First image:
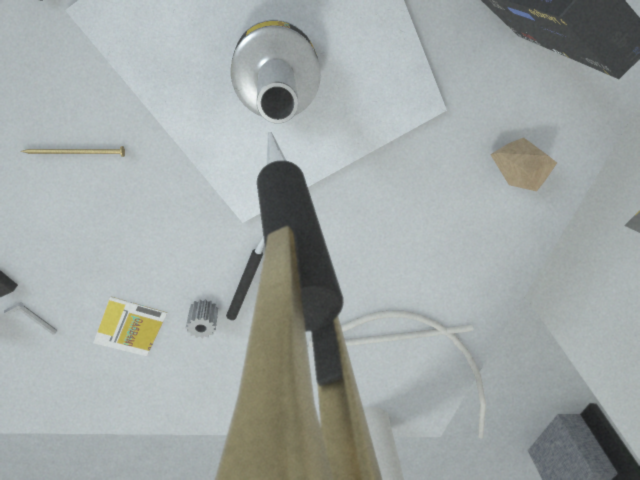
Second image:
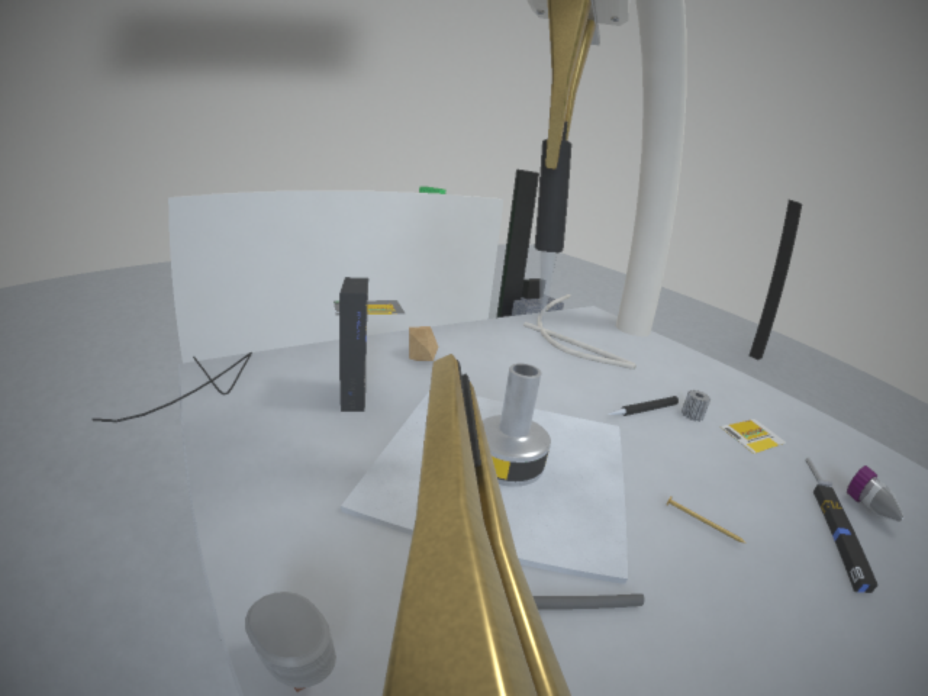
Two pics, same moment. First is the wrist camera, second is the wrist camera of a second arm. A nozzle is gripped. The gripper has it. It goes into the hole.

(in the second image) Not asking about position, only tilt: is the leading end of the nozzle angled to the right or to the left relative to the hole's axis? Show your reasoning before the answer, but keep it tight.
Leading end at [541, 322]
50 mm back along its center line: [550, 230]
If it were straight, that would be at [556, 232]
The difference has a component of 6.4 px to the left
At about 1.92 px/mm, that's 6.4 / 1.92 = 3.3 mm
Its back end leans asin(3.3 / 50) = 4° that way, so its leading end points to the right
So: right

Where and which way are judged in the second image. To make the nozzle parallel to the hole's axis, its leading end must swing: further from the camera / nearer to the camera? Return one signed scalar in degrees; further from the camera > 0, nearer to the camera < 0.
+3

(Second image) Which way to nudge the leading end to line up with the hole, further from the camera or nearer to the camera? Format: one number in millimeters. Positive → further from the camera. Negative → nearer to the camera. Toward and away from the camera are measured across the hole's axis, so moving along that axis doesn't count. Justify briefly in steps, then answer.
The second image: leading end at [541, 322], hole at [525, 370]
The first image: leading end at [270, 134], hole at [277, 103]
Let g be the gap along the axis, d the offset away from the second image's camera, and s the offset to the right in the second image
s ≈ 4.2 mm
In the second image it looks 27.2 mm out along the axis: 0.91 g + 0.41 d = 27.2
In the first image it looks 11.4 mm out along the axis: 0.31 g + 0.8 d + 0.52 s = 11.4
Solving: g = 29.9 mm, d = -0.1 mm
So: +0.1

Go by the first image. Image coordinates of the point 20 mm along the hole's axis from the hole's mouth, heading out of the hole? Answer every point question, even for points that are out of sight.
[278, 119]

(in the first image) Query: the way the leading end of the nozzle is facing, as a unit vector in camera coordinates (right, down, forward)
[-0.18, -0.58, 0.80]

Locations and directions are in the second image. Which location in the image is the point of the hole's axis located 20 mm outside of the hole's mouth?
[531, 337]

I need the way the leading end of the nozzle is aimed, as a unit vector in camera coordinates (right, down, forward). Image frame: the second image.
[-0.06, 0.94, 0.33]

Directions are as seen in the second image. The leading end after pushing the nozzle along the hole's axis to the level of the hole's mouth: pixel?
[532, 371]

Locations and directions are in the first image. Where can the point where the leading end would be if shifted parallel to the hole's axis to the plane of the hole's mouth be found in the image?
[269, 108]

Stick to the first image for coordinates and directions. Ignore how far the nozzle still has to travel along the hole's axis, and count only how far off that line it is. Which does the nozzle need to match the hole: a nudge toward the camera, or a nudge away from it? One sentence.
It needs a nudge toward the camera.

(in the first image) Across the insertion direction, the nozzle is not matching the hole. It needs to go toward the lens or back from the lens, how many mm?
Toward the lens, 2.3 mm.

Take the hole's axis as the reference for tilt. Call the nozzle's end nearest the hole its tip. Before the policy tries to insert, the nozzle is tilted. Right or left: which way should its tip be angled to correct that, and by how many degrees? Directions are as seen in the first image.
Right, 5 degrees

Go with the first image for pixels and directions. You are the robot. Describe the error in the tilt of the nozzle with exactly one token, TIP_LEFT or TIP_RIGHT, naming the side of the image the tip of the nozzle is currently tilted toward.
TIP_LEFT
